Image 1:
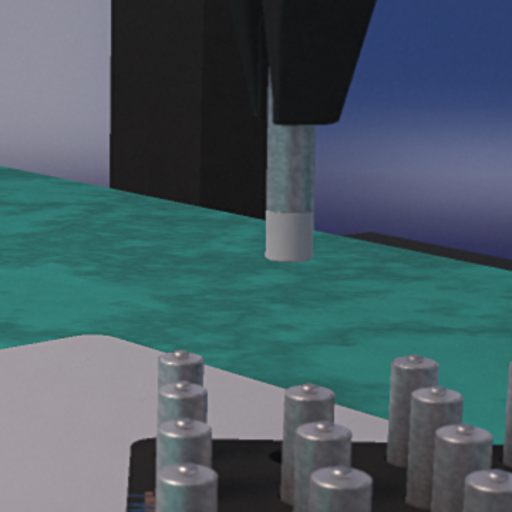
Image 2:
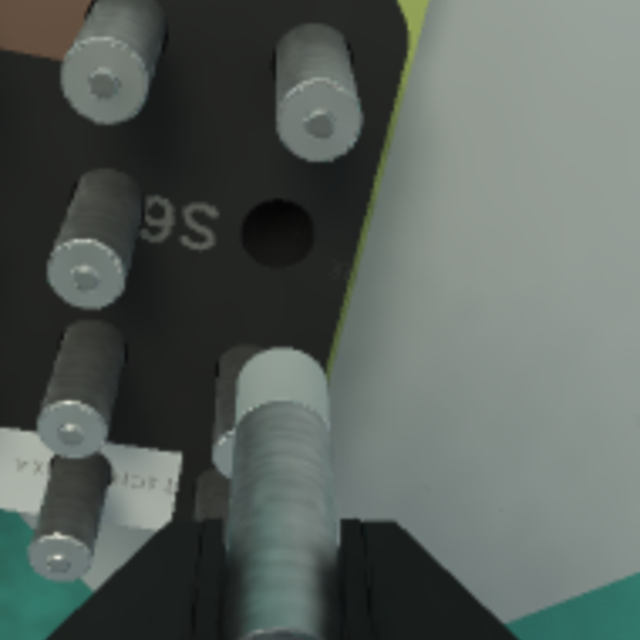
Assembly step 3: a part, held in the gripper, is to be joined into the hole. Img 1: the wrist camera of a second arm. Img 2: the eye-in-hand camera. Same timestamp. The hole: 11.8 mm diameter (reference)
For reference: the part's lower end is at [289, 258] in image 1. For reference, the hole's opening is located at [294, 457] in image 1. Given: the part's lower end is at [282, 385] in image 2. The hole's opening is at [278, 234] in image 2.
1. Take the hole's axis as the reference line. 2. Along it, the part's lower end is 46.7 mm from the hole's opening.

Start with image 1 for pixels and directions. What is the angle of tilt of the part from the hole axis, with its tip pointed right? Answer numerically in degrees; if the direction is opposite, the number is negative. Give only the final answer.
1
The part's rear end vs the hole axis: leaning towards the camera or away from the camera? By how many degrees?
1° towards
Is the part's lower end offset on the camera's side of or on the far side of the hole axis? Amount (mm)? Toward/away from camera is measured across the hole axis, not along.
1 mm to the camera's side
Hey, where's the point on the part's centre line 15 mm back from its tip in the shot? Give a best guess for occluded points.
[290, 192]
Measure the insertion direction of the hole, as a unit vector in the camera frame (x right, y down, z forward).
[-0.01, 0.98, 0.19]
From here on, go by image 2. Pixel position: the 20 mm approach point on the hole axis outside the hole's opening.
[279, 296]
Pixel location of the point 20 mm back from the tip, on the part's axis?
[282, 491]
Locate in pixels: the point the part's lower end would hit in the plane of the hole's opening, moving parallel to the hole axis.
[279, 217]
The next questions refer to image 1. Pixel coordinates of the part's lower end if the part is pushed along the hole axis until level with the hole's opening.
[282, 457]
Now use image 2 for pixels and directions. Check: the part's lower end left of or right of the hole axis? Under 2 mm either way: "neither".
neither
